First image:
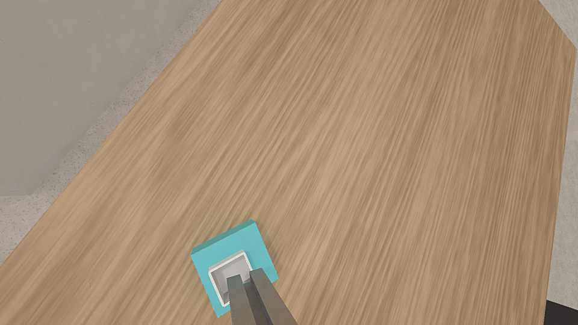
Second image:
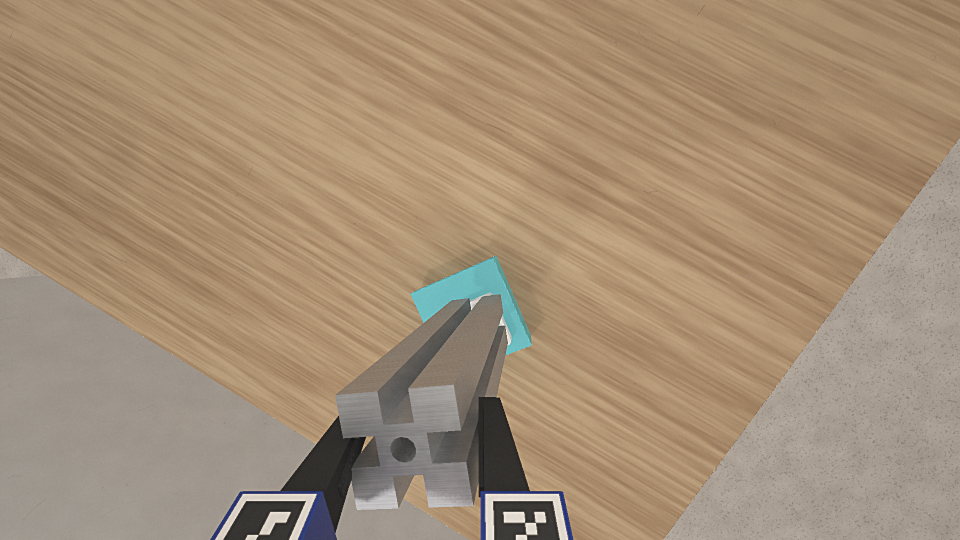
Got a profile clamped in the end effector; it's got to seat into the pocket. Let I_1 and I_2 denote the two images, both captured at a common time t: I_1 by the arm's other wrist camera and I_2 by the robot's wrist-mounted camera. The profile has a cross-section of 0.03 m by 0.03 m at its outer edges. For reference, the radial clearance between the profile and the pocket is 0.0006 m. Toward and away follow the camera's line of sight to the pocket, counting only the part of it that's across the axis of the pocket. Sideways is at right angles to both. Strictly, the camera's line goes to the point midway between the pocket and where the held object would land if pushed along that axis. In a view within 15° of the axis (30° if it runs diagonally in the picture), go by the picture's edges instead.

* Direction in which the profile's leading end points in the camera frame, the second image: [0.14, -0.10, 0.98]
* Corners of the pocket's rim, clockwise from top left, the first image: (210, 272), (243, 254), (256, 284), (224, 304)
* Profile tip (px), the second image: (479, 321)
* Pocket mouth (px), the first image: (234, 278)
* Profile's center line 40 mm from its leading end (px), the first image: (255, 317)
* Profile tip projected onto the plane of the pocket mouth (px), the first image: (244, 282)

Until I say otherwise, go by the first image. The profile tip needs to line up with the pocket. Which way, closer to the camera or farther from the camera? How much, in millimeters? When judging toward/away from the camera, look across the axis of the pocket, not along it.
Closer, 6.6 mm

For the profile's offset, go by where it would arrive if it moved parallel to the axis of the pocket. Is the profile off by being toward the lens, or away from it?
Away from the lens, 6.6 mm.

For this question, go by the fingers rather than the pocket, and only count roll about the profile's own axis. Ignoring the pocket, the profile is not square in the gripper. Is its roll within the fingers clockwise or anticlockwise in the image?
Anticlockwise
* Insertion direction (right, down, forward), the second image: [0.13, -0.10, 0.99]
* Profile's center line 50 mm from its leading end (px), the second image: (463, 348)
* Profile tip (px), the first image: (246, 290)
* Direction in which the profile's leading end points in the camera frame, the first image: [-0.34, 0.13, 0.93]
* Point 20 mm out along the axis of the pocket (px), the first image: (236, 288)

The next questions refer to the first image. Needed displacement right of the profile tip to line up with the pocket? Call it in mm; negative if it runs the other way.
-7.5

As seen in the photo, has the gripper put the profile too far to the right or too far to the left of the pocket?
It has put it too far to the right.

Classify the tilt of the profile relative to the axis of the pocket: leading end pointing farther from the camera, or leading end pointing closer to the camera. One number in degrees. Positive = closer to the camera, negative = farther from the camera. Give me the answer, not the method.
-1

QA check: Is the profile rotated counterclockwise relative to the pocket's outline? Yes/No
No
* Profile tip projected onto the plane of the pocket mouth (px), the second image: (483, 315)
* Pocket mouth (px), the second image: (476, 328)
